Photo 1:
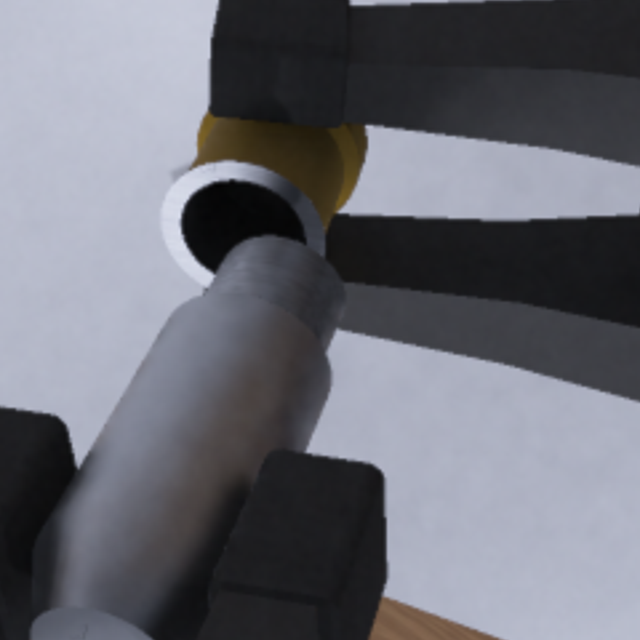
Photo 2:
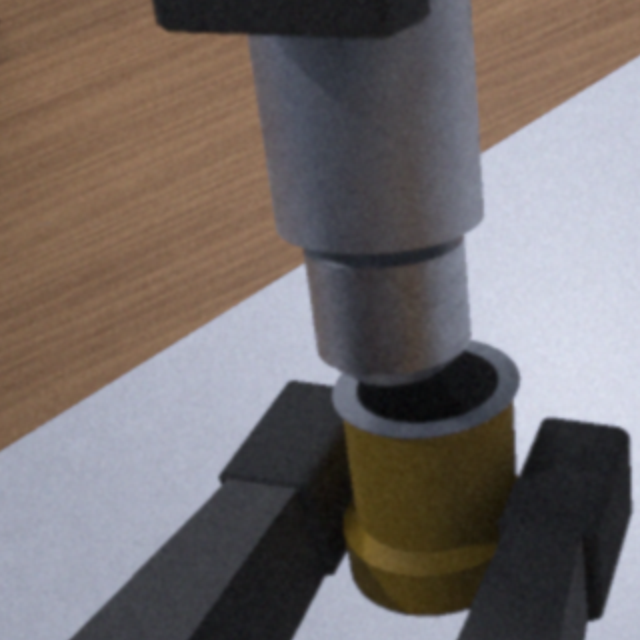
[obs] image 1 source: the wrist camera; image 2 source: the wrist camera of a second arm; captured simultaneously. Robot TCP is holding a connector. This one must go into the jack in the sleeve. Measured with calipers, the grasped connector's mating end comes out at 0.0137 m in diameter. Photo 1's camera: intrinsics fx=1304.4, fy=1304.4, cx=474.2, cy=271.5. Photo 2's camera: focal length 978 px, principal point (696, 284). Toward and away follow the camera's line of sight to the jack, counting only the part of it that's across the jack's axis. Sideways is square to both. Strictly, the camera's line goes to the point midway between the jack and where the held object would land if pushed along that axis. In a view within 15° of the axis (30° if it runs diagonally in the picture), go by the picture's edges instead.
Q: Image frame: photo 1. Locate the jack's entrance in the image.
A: (243, 233)

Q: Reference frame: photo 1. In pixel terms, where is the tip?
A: (288, 278)

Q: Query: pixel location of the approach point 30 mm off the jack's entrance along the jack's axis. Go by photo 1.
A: (161, 412)

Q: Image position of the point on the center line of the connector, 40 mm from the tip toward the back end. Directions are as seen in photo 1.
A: (145, 565)

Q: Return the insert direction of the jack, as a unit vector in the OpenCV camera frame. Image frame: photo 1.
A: [0.11, -0.58, 0.81]

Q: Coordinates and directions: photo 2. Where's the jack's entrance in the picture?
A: (428, 383)

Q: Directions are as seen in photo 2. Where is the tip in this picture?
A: (397, 360)

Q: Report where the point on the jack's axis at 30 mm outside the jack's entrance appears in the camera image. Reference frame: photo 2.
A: (403, 99)

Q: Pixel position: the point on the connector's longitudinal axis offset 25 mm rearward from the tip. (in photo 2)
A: (369, 93)

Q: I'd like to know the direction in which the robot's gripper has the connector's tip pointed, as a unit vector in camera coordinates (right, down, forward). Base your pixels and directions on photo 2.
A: [-0.02, 0.92, 0.39]

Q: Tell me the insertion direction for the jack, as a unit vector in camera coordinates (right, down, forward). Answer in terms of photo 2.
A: [-0.05, 0.89, 0.46]

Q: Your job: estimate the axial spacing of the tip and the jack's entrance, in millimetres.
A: 7 mm

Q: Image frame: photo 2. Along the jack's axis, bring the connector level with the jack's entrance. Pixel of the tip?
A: (404, 421)

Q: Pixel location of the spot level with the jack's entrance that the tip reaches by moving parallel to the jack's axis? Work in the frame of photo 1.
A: (302, 241)

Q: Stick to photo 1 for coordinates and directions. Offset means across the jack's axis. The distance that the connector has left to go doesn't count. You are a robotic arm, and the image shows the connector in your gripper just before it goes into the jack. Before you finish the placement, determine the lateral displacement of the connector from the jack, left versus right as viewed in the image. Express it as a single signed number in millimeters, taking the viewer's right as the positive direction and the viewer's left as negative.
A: +6 mm

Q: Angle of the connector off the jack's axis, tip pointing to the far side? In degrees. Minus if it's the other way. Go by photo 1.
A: -3
